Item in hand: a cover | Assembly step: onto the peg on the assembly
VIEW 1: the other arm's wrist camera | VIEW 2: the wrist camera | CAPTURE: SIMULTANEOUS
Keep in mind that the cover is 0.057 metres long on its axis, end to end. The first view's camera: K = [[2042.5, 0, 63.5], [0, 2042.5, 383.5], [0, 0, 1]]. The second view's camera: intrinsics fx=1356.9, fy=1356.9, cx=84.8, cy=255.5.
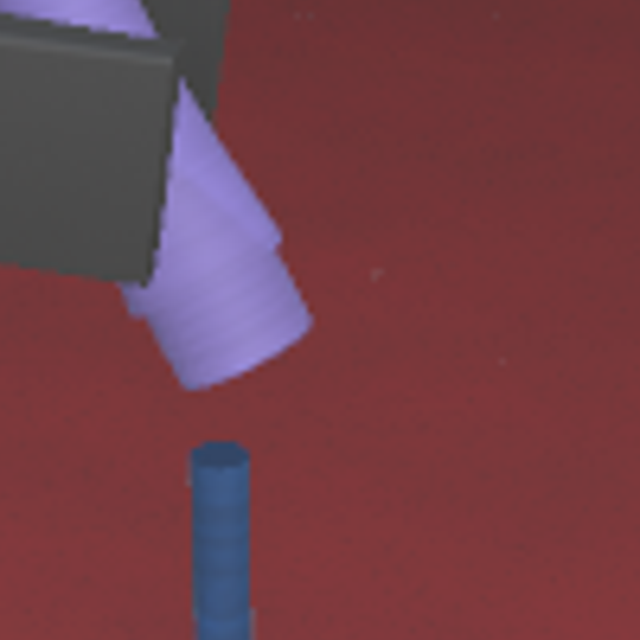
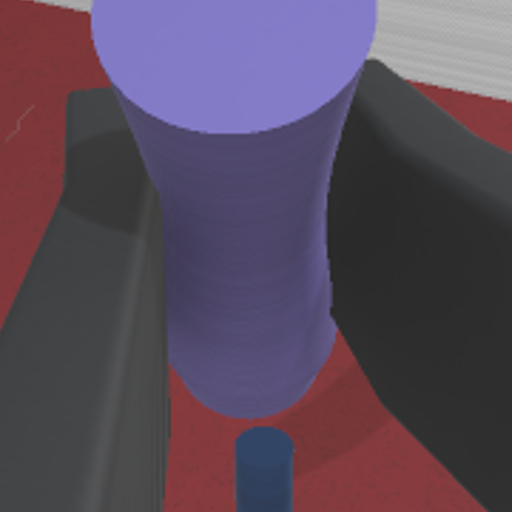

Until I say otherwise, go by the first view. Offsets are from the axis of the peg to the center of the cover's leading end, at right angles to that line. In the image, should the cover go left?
Yes

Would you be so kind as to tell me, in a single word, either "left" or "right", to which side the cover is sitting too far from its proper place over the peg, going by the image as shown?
right

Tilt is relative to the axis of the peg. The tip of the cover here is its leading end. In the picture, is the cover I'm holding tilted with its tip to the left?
No

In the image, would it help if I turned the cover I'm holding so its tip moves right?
No

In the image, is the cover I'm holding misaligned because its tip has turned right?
Yes

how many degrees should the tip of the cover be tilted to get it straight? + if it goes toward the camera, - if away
-14°
